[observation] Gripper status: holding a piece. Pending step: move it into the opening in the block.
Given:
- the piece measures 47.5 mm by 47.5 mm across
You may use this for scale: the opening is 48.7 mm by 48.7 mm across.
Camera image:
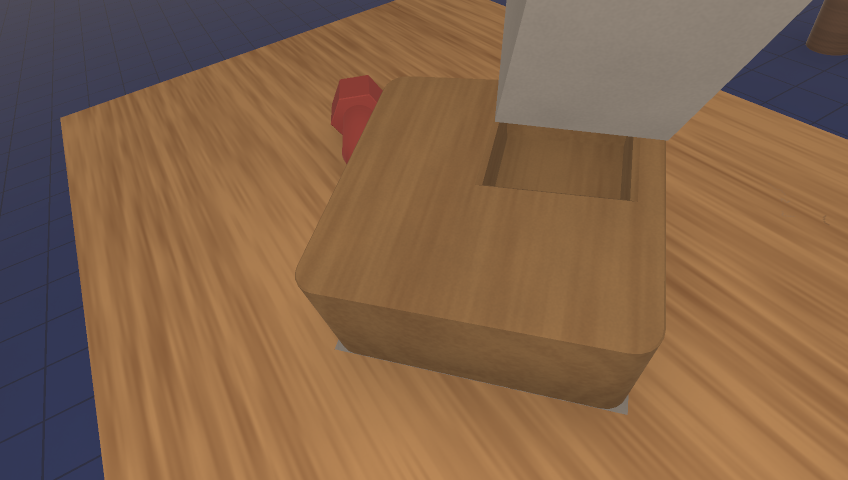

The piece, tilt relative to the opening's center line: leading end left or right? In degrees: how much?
13 degrees left
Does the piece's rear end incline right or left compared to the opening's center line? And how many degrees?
13 degrees right
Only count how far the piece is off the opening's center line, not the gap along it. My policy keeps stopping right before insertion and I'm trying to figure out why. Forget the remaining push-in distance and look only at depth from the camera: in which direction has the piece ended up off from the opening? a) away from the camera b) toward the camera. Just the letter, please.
b
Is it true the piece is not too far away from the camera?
Yes
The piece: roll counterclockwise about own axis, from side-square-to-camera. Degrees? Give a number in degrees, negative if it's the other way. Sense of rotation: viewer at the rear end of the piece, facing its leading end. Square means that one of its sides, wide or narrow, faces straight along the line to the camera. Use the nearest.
20
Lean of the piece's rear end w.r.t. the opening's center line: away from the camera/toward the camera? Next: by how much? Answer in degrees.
17 degrees toward
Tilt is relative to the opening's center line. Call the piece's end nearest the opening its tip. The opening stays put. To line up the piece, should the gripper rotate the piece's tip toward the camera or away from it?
Rotate the tip 17° toward the camera.
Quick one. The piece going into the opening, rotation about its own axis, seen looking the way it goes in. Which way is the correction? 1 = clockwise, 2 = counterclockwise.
1
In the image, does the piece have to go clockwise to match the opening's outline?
Yes.
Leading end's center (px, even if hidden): [583, 59]
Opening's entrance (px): [561, 137]
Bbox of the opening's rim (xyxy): [481, 91, 636, 196]
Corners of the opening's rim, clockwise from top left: [506, 91], [636, 97], [631, 196], [481, 181]
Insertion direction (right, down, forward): [0.16, 0.57, 0.81]
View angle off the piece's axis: 40 degrees
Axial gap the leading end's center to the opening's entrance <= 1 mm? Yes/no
No
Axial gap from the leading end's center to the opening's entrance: 36.5 mm
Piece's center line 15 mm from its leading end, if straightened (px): [589, 9]
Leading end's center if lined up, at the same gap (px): [571, 46]
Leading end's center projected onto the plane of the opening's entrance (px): [570, 150]
